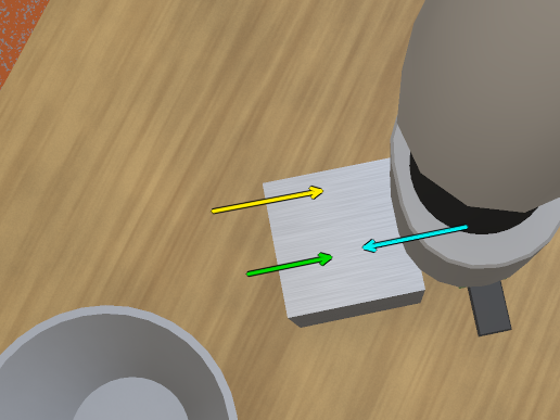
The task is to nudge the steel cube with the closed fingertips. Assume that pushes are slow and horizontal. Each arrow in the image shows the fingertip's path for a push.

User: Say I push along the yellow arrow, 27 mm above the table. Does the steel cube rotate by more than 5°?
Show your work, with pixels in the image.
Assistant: The push goes from (213, 211) to (320, 191).
In the image, it goes mostly right.
The center of mass is at (346, 246).
The push's line passes above the center of mass.
Pushing right, above the center of mass, turns it clockwise.
Answer: Yes.
